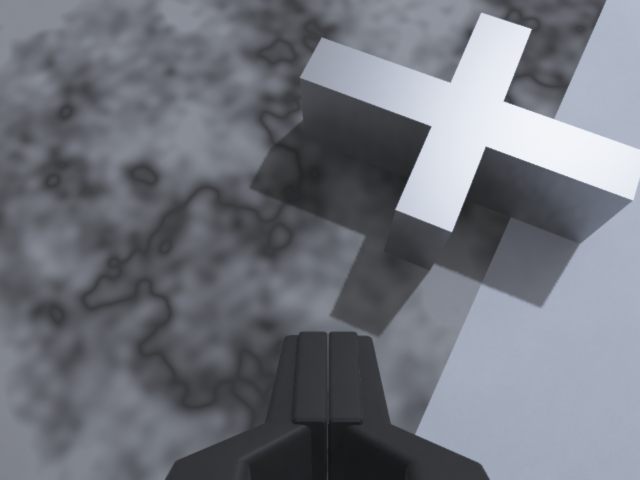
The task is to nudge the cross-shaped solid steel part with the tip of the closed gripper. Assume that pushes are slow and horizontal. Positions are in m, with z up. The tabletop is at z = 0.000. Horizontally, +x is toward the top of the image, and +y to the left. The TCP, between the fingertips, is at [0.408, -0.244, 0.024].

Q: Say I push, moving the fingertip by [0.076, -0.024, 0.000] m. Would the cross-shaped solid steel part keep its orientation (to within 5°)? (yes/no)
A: no

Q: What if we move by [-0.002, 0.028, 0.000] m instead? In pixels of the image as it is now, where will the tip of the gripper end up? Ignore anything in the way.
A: [203, 378]

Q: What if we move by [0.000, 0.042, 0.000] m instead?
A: [146, 370]

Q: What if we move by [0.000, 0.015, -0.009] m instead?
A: [268, 375]

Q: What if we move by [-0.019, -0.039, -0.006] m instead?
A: [503, 461]
